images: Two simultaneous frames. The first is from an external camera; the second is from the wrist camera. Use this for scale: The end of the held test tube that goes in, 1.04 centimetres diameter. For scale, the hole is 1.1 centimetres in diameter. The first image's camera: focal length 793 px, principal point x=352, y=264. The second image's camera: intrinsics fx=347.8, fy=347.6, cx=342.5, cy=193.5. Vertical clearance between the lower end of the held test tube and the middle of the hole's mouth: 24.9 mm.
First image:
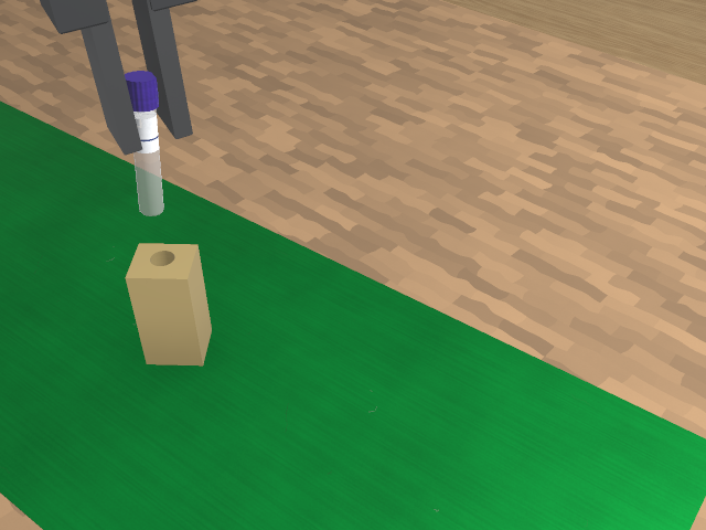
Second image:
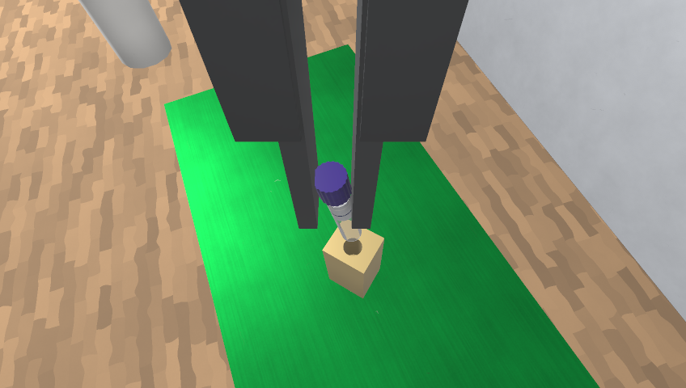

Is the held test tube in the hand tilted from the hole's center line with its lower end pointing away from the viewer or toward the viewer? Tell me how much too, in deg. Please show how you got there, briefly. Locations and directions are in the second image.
Lower end at x=351, y=232
50 mm back along its center line: x=334, y=189
If it were straight, that would be at x=349, y=179
The difference has a component of 8.1 px toward the viewer
At about 2.18 px/mm, that's 8.1 / 2.18 = 3.7 mm
Its top leans asin(3.7 / 50) = 4° that way, so its lower end points away from the viewer
So: Away, 4 degrees
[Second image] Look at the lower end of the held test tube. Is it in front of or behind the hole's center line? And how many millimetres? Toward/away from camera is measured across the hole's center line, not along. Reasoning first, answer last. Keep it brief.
The second image: lower end at x=351, y=232, hole at x=352, y=246
The first image: lower end at x=151, y=210, hole at x=162, y=258
Let g be the gap along the axis, d the offset away from the second image's camera, and s the offset to the right in the second image
s ≈ -0.1 mm
In the second image it looks 7.2 mm out along the axis: 0.37 g + 0.93 d = 7.2
In the first image it looks 21.0 mm out along the axis: 0.79 g - 0.6 d - 0.14 s = 21.0
Solving: g = 24.9 mm, d = -2.2 mm
So: In front, 2.2 mm
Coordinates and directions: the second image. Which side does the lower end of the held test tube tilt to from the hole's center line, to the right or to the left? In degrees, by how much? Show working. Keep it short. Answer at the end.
Lower end at x=351, y=232
50 mm back along its center line: x=334, y=189
If it were straight, that would be at x=349, y=179
The difference has a component of 15.0 px to the left
At about 2.58 px/mm, that's 15.0 / 2.58 = 5.8 mm
Its top leans asin(5.8 / 50) = 7° that way, so its lower end points to the right
So: Right, 7 degrees
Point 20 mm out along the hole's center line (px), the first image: x=155, y=222
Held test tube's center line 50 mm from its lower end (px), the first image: x=141, y=100
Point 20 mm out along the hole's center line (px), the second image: x=352, y=232
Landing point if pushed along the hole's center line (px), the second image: x=352, y=250
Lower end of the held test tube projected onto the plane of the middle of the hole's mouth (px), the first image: x=160, y=255
